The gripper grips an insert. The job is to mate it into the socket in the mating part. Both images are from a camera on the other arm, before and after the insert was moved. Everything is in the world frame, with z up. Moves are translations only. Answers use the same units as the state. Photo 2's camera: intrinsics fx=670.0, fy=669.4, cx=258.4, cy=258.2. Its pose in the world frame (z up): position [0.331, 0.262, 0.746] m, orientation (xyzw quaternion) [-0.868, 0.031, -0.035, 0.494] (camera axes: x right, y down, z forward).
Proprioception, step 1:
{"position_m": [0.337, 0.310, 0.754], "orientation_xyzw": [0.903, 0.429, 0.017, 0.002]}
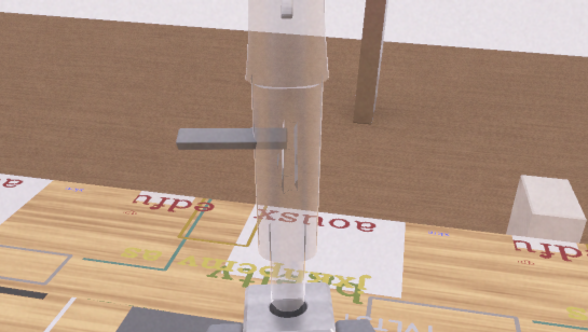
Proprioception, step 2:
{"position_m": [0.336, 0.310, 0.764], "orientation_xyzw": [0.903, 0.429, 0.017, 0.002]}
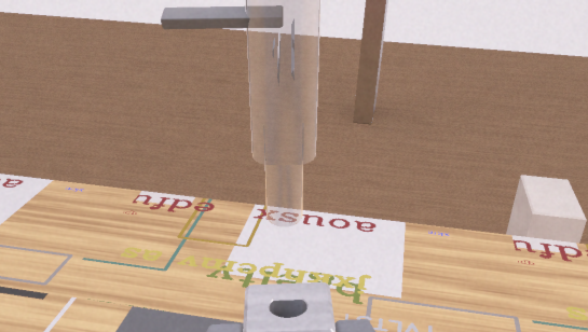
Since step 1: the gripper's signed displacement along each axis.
[-0.001, 0.000, 0.010]
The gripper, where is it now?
[0.336, 0.310, 0.764]
